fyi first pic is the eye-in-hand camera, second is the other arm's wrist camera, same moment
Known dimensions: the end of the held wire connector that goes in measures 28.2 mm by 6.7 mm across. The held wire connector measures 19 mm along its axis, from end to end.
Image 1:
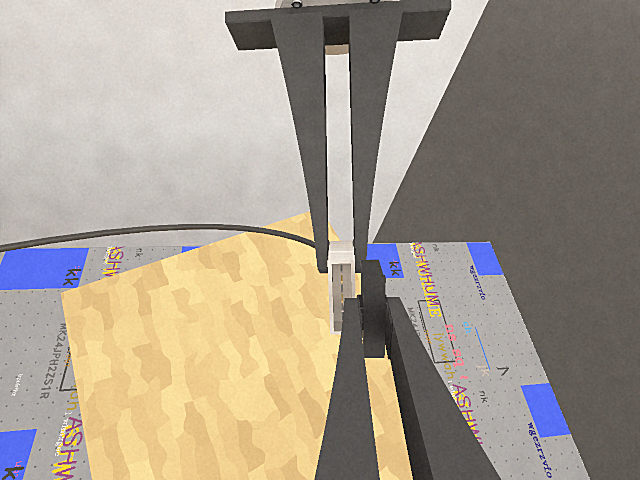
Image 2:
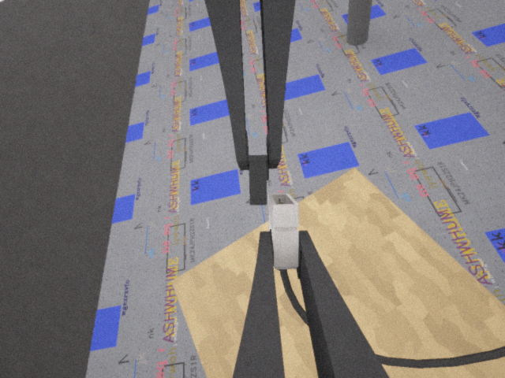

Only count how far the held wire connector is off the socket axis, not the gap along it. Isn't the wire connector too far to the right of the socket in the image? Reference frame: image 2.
No
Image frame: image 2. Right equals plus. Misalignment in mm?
-10 mm
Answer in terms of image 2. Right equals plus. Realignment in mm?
10 mm
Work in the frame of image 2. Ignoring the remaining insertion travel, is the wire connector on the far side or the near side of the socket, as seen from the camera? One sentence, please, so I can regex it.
It is on the near side.
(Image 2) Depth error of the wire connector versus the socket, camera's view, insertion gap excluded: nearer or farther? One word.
nearer
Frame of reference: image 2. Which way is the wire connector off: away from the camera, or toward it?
toward
